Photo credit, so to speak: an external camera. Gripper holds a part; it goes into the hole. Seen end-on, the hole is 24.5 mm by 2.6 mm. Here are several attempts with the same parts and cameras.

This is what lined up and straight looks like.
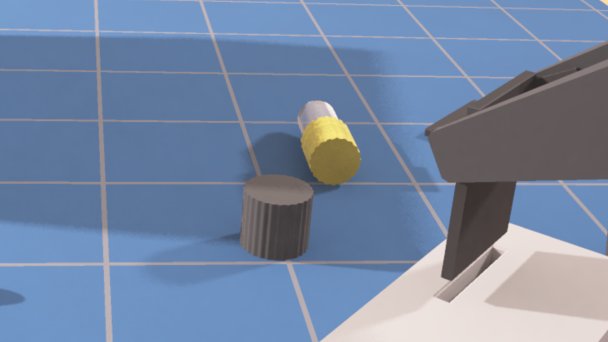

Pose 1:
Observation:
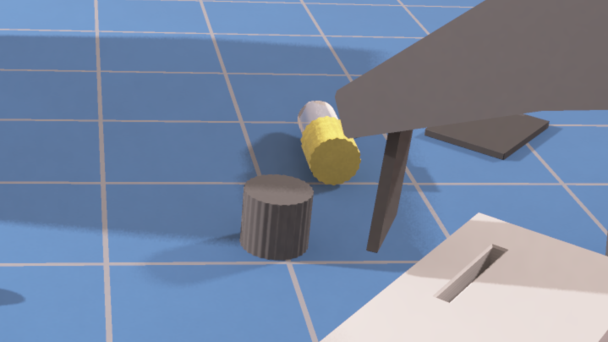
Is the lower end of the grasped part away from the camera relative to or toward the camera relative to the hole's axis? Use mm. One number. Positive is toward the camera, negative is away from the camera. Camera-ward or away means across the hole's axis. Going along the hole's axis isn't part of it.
-6.1
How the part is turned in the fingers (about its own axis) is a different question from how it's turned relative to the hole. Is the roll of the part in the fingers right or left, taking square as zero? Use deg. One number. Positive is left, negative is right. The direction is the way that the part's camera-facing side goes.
-29
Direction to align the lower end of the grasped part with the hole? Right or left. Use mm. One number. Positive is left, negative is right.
-17.3

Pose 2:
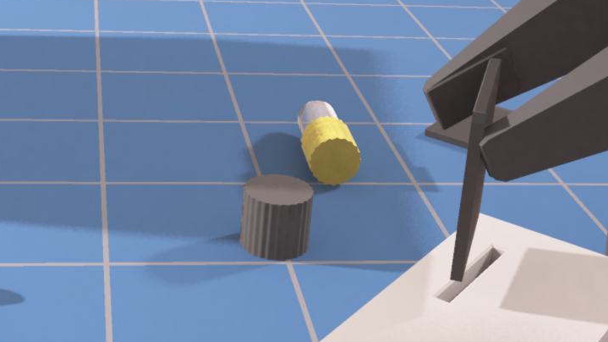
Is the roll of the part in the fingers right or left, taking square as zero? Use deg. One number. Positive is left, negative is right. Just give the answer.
31
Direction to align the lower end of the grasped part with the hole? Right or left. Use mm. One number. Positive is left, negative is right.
-2.0

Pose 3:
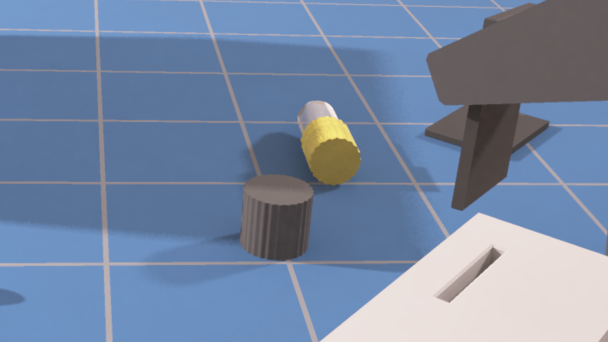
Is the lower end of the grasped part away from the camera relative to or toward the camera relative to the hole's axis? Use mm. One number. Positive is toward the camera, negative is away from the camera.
2.2
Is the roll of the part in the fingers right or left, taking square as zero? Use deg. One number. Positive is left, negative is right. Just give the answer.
-13
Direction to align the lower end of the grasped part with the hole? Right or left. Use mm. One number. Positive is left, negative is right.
-1.0

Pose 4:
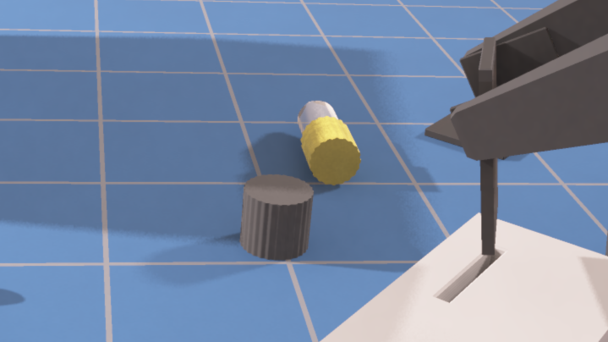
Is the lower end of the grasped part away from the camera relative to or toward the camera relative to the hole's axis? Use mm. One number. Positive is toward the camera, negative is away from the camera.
1.0
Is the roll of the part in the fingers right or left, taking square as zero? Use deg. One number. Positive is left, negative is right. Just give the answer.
0
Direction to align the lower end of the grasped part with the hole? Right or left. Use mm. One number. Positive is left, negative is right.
1.8

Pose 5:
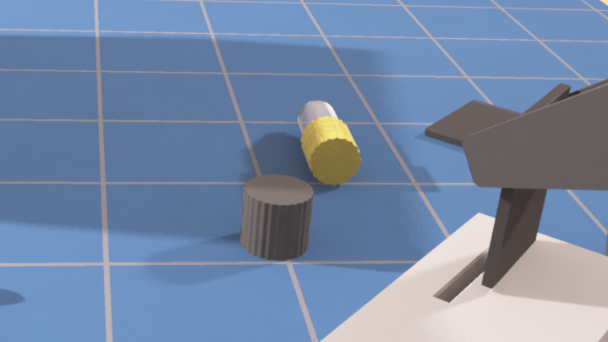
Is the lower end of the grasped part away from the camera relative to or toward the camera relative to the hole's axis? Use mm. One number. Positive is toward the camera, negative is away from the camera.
-5.4
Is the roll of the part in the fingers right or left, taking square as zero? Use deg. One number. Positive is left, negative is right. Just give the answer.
-12
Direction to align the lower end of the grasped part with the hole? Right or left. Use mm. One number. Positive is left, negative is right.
6.2

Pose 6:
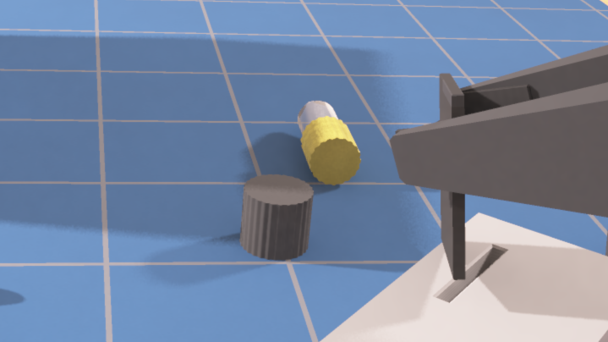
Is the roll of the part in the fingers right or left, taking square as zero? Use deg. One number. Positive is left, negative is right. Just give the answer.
-32
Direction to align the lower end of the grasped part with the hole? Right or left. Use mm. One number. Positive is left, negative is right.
-3.8

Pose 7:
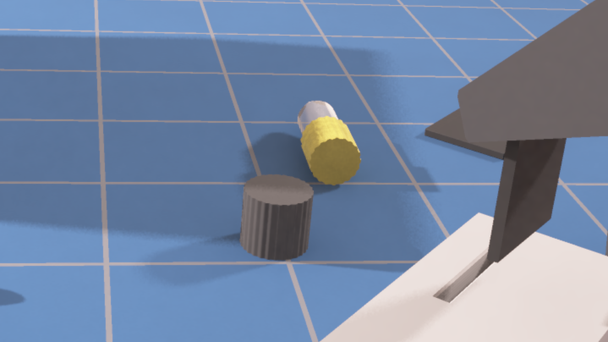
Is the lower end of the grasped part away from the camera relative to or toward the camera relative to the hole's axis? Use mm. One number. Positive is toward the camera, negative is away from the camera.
1.6
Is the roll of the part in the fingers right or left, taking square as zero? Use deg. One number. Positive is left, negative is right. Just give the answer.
-26
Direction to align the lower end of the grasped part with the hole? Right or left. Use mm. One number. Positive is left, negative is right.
7.1
